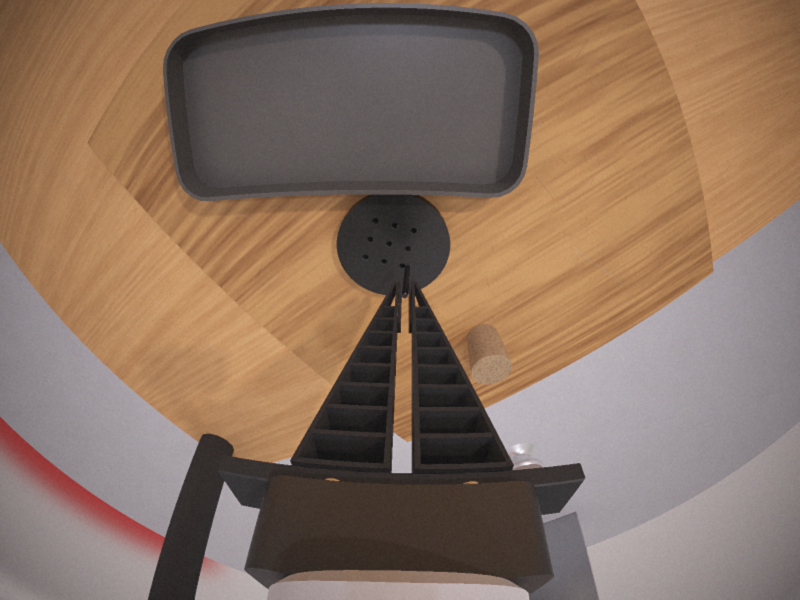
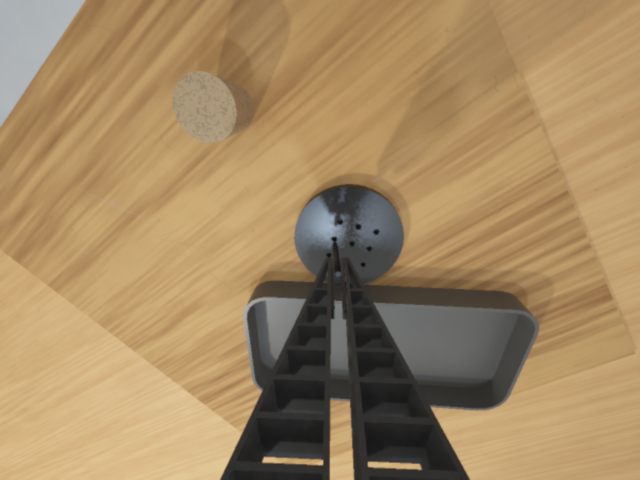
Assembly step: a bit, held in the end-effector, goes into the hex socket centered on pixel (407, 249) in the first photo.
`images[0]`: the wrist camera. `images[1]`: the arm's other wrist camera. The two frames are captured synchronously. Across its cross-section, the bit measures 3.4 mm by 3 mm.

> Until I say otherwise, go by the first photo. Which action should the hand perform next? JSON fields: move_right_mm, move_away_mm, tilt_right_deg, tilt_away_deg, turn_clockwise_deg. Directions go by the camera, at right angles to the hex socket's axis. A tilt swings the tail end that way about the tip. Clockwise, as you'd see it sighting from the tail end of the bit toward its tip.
{"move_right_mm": 0.8, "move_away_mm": -4.1, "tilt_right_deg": 4, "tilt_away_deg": 2, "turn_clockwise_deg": 15}
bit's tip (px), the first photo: [407, 267]
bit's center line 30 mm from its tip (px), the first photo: [404, 294]
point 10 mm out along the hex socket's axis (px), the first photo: [408, 256]
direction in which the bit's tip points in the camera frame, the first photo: [0.07, -0.54, 0.84]
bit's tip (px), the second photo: [334, 244]
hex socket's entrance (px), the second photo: [334, 239]
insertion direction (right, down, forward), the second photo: [0.07, -0.43, 0.90]
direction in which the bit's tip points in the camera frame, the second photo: [-0.01, -0.45, 0.89]
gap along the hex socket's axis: 15.2 mm
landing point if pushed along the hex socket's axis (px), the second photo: [335, 233]
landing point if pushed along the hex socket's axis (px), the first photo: [406, 255]
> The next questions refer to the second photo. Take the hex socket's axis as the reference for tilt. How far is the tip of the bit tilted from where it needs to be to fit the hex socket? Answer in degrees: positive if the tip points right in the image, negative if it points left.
-4°
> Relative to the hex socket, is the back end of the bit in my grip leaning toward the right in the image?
Yes
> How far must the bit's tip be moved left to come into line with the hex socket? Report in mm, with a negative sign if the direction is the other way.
0.4
